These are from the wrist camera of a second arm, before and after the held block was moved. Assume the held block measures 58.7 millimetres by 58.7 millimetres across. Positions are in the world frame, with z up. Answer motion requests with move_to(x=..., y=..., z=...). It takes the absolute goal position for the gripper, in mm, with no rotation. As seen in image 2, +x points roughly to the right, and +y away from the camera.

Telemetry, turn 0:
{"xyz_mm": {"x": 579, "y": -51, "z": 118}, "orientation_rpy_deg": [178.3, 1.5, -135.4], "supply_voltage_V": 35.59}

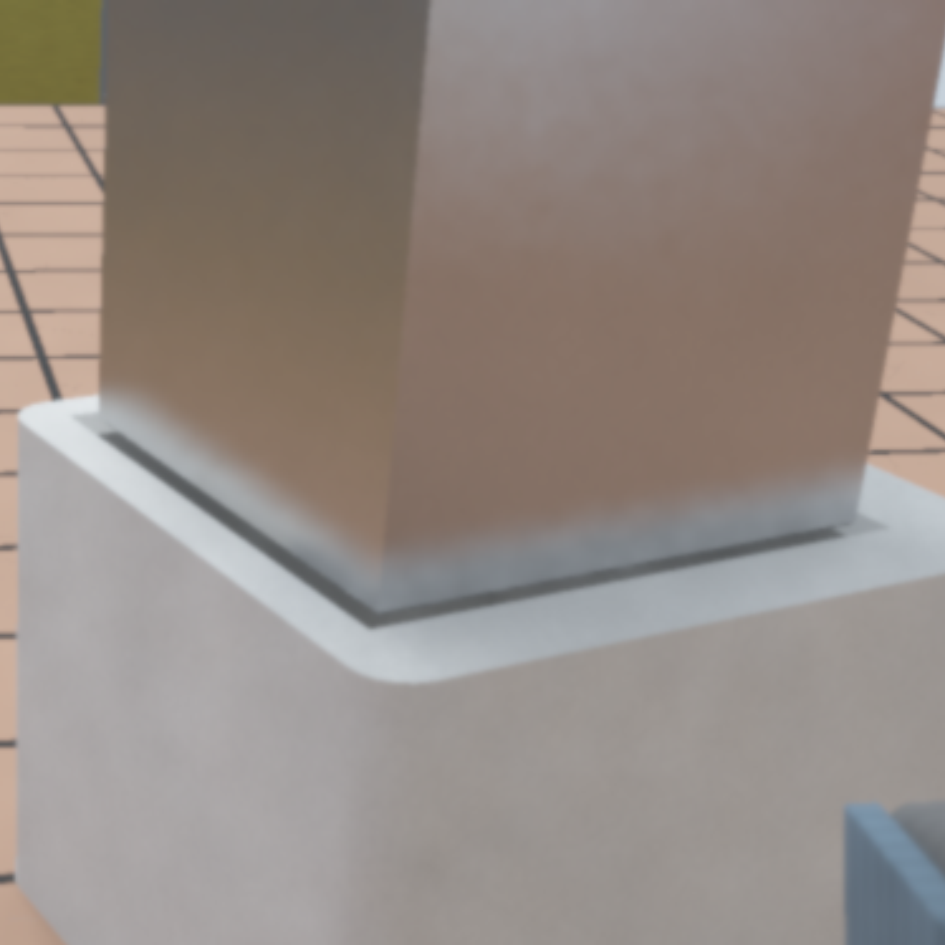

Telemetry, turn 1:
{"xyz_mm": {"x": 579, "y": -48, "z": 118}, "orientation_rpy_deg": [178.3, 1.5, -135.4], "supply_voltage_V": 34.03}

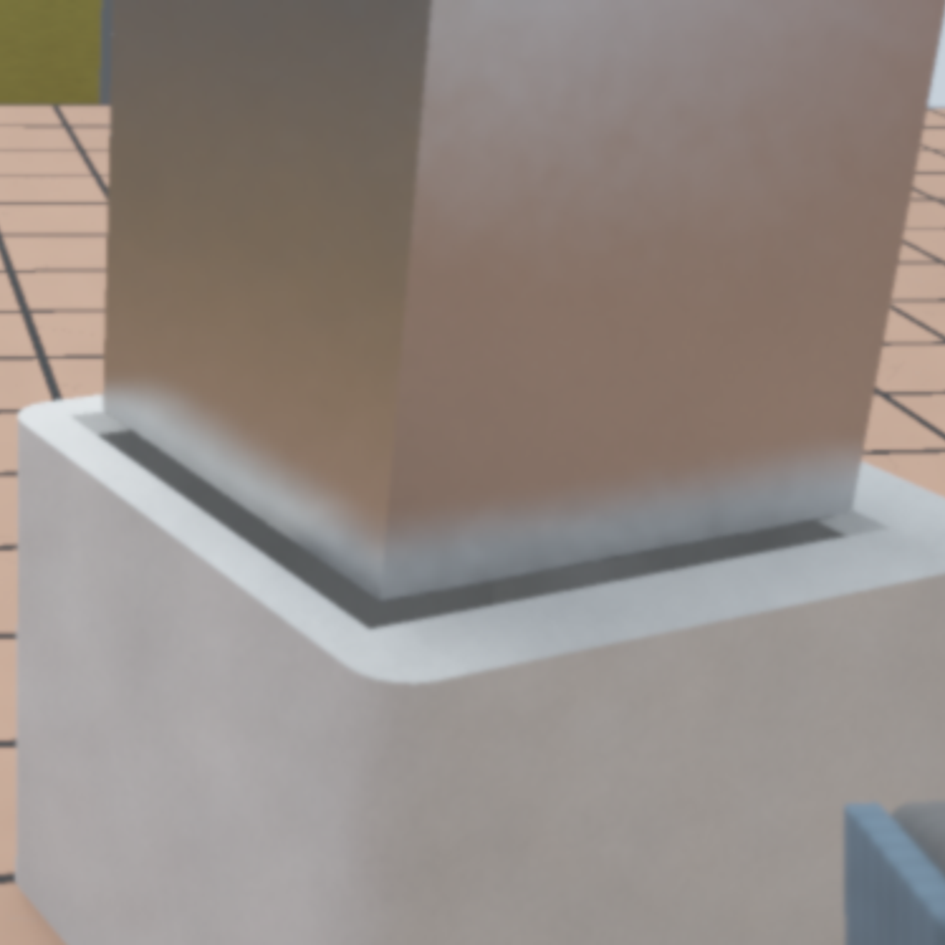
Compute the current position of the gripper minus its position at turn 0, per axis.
{"x": 0, "y": 3, "z": 0}
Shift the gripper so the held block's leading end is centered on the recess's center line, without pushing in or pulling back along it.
move_to(x=579, y=-48, z=118)
